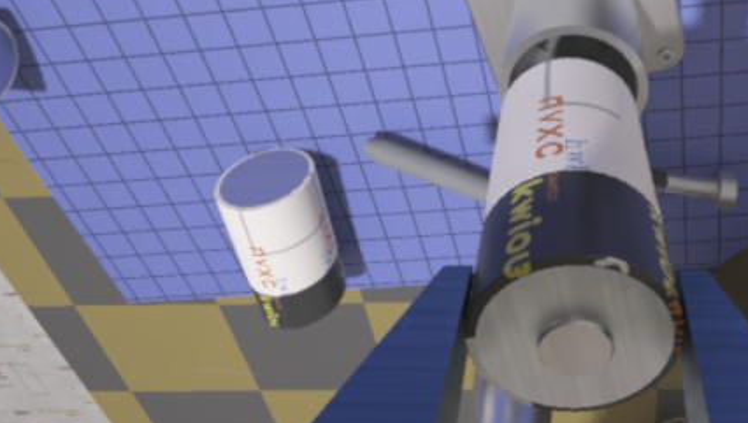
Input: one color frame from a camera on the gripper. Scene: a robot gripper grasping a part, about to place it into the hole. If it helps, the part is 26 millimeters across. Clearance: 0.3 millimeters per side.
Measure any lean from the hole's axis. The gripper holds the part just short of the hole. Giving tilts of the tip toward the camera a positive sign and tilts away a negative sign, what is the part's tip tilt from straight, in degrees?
-6°
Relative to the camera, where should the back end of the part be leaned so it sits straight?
Away from the camera
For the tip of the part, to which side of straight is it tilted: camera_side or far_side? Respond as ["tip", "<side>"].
["tip", "far_side"]
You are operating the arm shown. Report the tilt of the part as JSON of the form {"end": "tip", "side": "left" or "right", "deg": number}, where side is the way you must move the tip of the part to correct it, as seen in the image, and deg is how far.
{"end": "tip", "side": "right", "deg": 2}
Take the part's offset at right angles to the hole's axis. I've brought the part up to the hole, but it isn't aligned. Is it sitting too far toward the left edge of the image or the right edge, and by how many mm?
The left edge, 1 mm
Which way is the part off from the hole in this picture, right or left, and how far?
Left, 1 mm
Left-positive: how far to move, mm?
-1 mm
